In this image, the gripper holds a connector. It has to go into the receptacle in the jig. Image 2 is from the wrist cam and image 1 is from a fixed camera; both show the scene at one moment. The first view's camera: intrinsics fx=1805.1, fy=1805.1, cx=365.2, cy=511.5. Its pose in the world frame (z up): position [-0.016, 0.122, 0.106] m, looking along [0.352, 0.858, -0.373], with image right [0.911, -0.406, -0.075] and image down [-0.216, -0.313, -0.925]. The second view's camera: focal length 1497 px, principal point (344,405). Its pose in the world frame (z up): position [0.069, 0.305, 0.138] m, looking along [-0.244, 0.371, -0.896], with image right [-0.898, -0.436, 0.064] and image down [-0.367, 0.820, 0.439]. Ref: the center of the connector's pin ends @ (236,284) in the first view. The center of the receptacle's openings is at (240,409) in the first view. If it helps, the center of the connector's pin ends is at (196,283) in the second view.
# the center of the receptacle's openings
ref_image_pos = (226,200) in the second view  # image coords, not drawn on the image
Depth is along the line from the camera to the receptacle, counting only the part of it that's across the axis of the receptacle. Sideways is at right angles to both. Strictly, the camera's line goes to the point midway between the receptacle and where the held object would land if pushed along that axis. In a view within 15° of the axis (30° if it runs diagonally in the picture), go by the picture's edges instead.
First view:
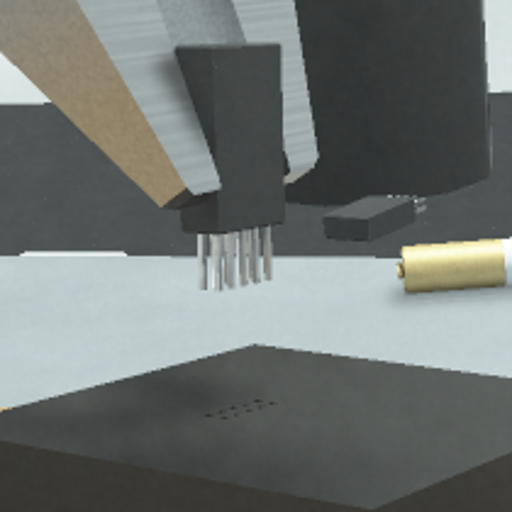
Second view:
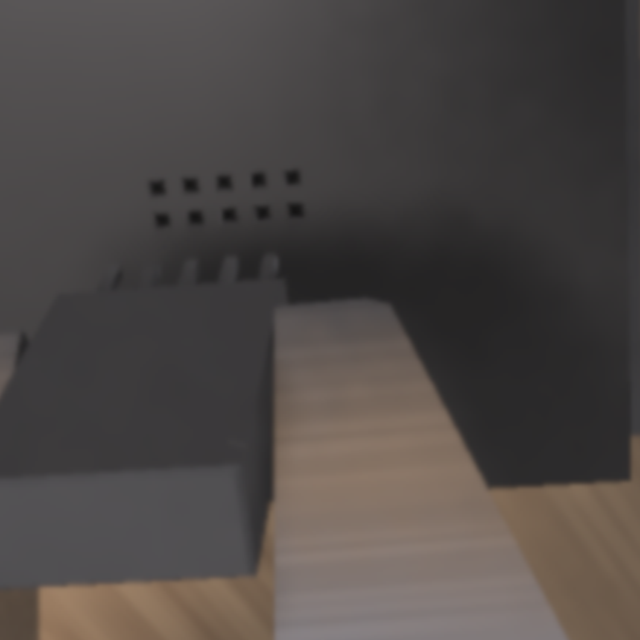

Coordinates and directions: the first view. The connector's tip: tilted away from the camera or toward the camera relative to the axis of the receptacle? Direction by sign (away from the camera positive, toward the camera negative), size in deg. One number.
0
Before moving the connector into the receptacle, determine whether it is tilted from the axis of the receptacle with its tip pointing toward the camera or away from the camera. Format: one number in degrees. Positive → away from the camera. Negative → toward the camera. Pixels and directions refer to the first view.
0
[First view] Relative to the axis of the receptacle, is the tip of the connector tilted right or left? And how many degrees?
0°
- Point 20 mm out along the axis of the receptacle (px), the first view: (236,257)
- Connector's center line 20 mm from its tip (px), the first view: (230,127)
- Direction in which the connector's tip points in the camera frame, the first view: [0.01, 0.96, 0.28]
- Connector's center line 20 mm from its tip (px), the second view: (141,430)
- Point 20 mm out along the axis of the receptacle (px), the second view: (186,305)
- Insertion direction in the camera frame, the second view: [0.06, -0.45, 0.89]
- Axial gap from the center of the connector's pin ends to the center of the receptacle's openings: 16 mm
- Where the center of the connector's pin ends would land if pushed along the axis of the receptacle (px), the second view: (227,199)
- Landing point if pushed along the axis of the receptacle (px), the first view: (239,409)
